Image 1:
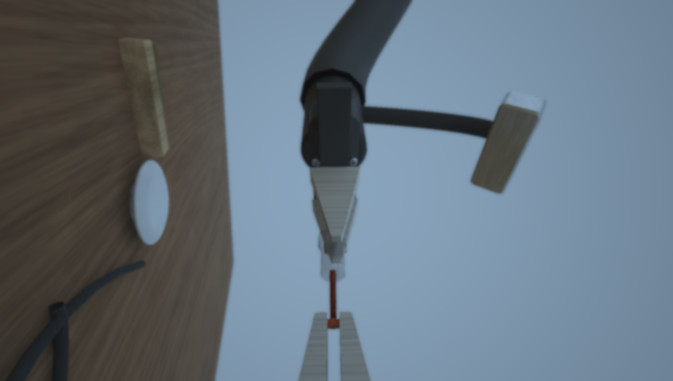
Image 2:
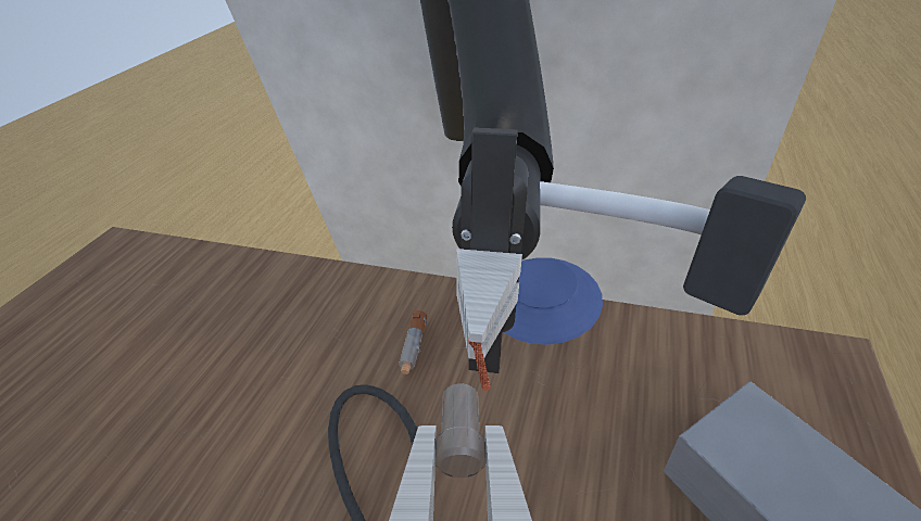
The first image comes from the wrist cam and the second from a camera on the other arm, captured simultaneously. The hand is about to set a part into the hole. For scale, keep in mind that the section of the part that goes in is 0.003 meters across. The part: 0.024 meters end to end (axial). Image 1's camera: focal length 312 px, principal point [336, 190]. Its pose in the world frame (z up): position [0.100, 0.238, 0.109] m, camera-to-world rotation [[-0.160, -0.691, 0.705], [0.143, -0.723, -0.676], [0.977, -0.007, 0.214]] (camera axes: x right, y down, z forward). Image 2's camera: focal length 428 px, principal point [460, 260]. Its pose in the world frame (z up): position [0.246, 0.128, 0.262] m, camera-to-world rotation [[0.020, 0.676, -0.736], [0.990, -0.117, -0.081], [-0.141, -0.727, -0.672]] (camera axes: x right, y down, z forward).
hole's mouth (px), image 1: [332, 276]
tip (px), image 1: [332, 270]
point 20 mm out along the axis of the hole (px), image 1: [333, 318]
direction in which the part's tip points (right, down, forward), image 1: [-0.02, -0.77, 0.63]
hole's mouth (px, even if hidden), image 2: [460, 394]
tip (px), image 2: [486, 388]
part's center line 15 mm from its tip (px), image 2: [478, 354]
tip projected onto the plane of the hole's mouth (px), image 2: [486, 394]
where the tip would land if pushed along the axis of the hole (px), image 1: [332, 265]
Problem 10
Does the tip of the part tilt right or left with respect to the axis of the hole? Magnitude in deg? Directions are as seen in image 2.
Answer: 7 deg right
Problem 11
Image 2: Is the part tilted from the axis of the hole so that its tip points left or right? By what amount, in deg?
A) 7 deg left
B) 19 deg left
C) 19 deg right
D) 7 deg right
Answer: D
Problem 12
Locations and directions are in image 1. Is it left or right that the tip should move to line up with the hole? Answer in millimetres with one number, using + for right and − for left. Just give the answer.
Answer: +0.1
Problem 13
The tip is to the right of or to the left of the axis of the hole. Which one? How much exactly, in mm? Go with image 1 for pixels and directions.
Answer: 0.1 mm left
